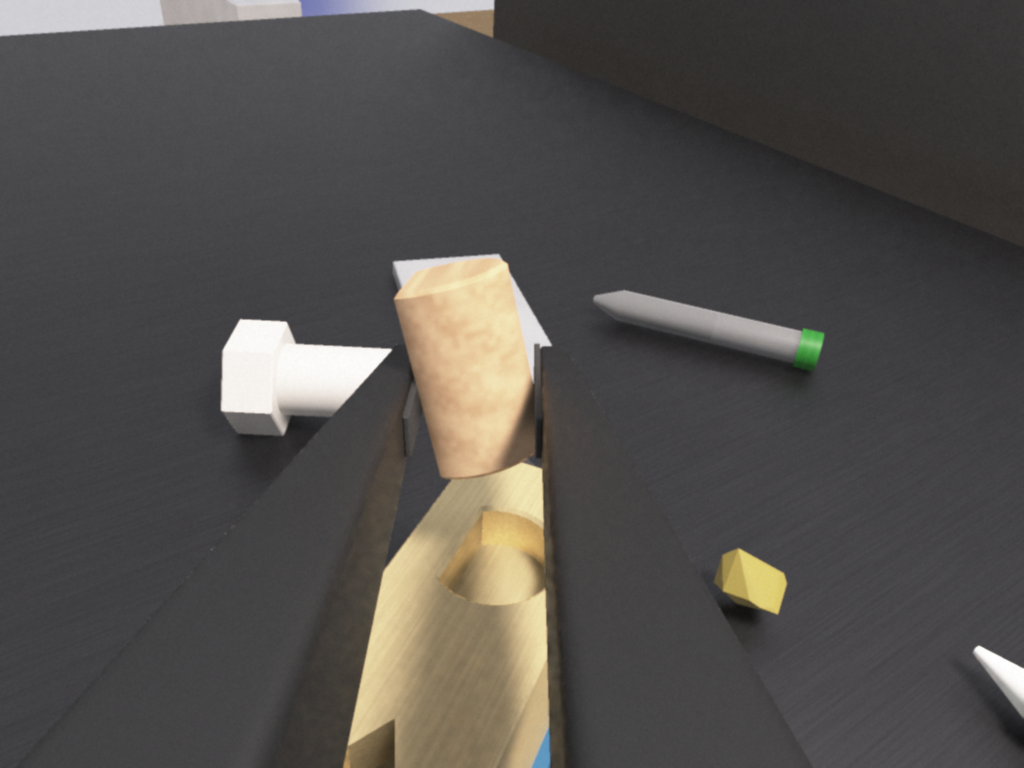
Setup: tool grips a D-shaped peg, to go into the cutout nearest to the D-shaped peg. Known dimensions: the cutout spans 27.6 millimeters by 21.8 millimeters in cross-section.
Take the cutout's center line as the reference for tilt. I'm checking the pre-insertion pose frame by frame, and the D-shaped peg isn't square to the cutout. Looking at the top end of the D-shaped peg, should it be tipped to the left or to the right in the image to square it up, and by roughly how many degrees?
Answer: To the right, about 16°

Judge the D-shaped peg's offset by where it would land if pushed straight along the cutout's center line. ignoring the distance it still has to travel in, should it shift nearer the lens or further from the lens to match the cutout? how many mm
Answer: nearer the lens, 8 mm

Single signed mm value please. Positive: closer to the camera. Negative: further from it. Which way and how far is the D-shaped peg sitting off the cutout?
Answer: -8

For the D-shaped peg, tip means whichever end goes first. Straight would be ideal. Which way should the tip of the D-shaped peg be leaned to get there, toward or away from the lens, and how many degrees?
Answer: Away from the lens, 17°

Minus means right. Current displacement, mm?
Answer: 4 mm

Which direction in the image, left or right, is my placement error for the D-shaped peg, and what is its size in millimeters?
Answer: Left, 4 mm

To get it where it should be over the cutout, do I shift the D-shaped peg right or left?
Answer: right

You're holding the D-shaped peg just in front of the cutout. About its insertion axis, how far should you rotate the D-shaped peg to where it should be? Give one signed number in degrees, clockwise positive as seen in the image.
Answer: +22°

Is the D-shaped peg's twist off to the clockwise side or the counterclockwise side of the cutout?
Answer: counterclockwise
